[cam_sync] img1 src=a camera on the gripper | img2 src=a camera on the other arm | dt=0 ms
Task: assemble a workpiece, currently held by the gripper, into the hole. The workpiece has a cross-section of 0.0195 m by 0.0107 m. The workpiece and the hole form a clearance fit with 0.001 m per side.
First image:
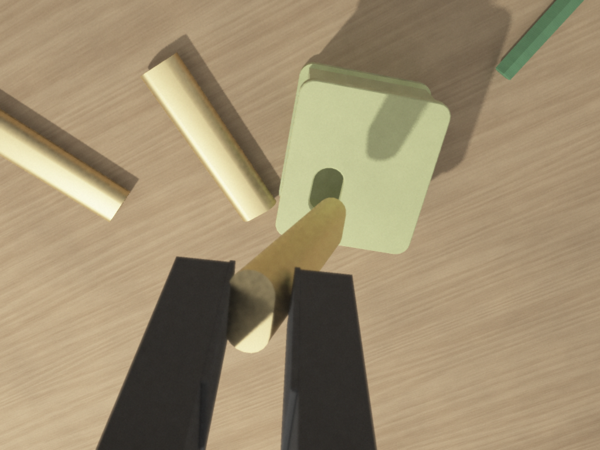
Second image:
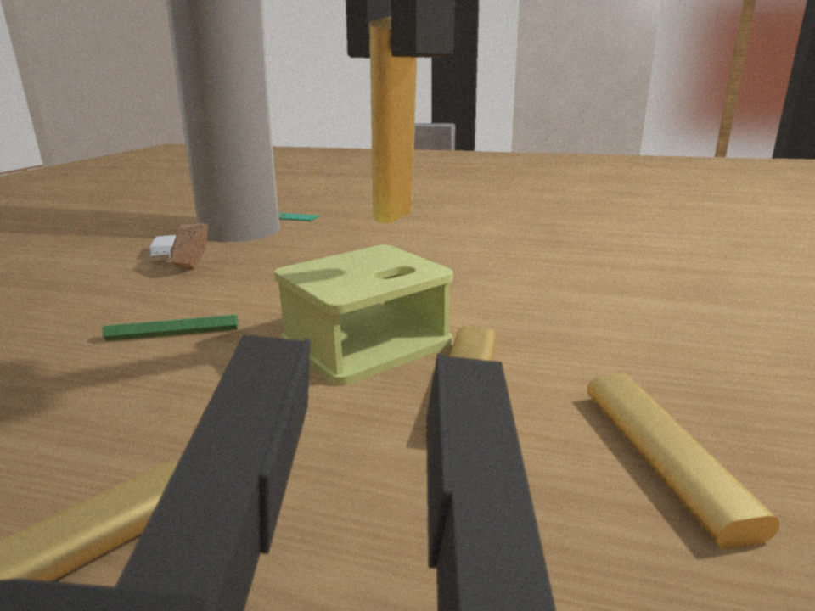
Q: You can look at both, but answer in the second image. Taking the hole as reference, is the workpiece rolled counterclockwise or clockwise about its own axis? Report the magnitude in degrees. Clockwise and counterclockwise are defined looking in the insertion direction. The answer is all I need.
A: counterclockwise, 3°
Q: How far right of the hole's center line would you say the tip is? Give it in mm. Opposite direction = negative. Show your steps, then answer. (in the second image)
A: Tip at [392, 213], hole at [393, 272]
Gap along the axis ≈ 28.2 mm
Pushed straight in, it lands at [393, 272]
Its miss has a component of 0.0 px left
Scale that way ≈ 2.12 px/mm
Offset = 0.0 / 2.12 = 0.0 mm
=> 0.0
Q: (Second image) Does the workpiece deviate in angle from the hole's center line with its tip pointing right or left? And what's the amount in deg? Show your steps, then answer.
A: Tip at [392, 213]
50 mm back along its center line: [393, 106]
If it were straight, that would be at [389, 96]
The difference has a component of 3.9 px right
At about 2.46 px/mm, that's 3.9 / 2.46 = 1.6 mm
Its tail end leans asin(1.6 / 50) = 2° that way, so its tip points left
=> left, 2°
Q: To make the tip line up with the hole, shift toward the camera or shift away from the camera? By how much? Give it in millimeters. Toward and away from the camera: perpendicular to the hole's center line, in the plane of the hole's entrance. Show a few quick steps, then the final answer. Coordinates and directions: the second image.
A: The second image: tip at [392, 213], hole at [393, 272]
The first image: tip at [329, 223], hole at [326, 192]
Let g be the gap along the axis, d the offset away from the second image's camera, and s the offset to the right in the second image
s ≈ 0.0 mm
In the second image it looks 26.6 mm out along the axis: 0.94 g + 0.33 d = 26.6
In the first image it looks 0.0 mm across the axis (right is positive): 0.62 d - 0.79 s = 0.0
Solving: g = 28.3 mm, d = 0.0 mm
=> 0.0 mm
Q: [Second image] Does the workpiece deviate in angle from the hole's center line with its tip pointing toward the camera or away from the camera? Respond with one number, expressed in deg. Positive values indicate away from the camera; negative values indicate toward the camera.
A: 20
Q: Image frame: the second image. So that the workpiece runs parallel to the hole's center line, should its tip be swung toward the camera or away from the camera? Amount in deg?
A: toward, 20°
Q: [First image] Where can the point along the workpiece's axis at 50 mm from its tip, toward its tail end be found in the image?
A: [290, 266]
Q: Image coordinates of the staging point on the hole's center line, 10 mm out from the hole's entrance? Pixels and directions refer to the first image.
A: [327, 202]
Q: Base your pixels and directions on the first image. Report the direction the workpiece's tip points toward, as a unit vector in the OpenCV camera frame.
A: [0.27, -0.24, 0.93]
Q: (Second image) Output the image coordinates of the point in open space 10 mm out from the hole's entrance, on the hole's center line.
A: [393, 251]
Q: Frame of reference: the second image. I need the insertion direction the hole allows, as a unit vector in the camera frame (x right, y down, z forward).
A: [0.01, 0.92, 0.38]
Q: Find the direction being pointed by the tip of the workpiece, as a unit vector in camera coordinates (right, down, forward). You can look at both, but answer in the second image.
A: [-0.03, 0.74, 0.68]
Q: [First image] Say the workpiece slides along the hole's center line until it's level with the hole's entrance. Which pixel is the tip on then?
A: [326, 192]
